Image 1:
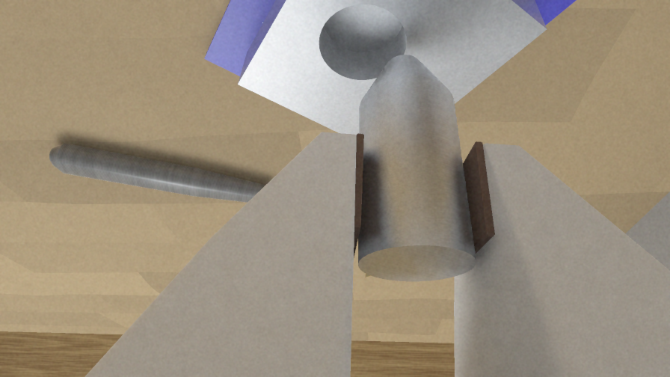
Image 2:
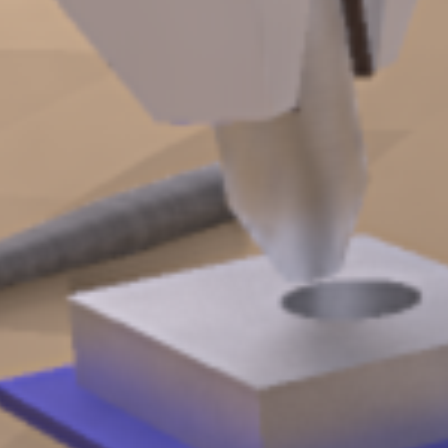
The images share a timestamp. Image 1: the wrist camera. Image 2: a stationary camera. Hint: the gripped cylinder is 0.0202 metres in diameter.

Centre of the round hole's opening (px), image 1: [362, 45]
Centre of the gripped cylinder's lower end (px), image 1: [403, 68]
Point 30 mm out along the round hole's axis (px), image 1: [360, 140]
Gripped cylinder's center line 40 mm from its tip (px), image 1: [413, 229]
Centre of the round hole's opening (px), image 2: [350, 299]
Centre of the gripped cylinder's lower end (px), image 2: [312, 273]
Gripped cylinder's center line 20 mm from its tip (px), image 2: [288, 134]
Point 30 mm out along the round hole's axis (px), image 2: [340, 93]
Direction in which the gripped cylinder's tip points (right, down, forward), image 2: [0.15, 0.92, 0.35]
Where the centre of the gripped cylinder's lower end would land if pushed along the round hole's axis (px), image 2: [314, 317]
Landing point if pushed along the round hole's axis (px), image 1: [401, 51]

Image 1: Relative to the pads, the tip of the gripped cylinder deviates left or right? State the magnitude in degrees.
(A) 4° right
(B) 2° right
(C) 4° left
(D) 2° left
D

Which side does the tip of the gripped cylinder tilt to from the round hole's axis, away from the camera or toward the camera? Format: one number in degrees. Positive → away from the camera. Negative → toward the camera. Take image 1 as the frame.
-7

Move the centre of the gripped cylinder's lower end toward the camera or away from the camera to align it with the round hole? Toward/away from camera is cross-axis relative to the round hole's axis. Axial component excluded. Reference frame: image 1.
Toward

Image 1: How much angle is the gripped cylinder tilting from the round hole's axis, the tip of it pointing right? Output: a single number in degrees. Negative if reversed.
0

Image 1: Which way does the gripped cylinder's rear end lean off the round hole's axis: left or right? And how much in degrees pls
0°

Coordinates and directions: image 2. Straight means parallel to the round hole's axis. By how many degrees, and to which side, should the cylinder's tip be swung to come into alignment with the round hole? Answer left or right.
6 degrees, left

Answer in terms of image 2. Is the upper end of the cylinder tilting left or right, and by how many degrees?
Left, 6 degrees
